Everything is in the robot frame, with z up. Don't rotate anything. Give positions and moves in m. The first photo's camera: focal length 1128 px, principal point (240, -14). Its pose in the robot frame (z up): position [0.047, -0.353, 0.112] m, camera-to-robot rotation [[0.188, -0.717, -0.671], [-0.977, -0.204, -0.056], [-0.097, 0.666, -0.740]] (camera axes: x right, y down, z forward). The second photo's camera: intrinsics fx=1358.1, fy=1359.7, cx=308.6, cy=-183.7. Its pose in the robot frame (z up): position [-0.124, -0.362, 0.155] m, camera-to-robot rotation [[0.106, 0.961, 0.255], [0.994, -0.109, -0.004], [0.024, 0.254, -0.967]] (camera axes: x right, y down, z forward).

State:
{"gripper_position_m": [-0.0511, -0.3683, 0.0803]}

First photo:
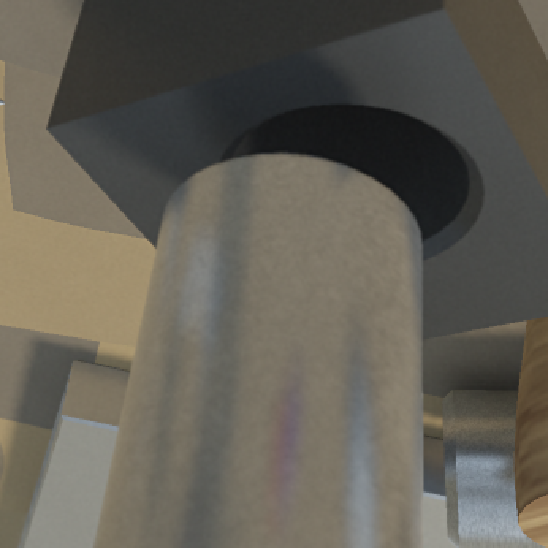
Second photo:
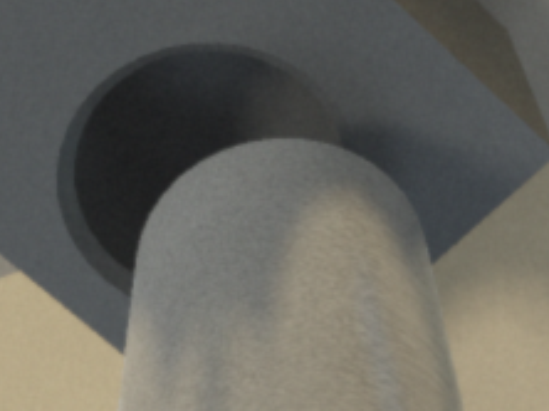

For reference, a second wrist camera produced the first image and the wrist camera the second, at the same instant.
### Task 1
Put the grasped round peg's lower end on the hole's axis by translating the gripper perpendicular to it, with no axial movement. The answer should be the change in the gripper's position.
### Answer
[-0.0037, -0.0069, 0.0000]
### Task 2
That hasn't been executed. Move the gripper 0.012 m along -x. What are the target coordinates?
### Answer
[-0.0631, -0.3683, 0.0803]
